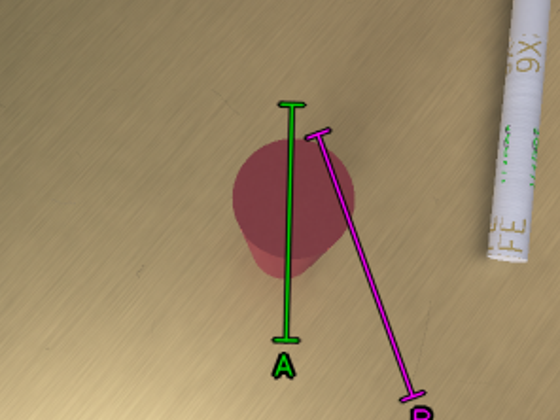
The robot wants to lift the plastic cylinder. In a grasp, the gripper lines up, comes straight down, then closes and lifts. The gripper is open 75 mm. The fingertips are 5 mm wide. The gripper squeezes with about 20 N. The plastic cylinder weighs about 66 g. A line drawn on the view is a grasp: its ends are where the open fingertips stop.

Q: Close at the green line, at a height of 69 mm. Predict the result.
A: It's held firmly, and lifts cleanly.
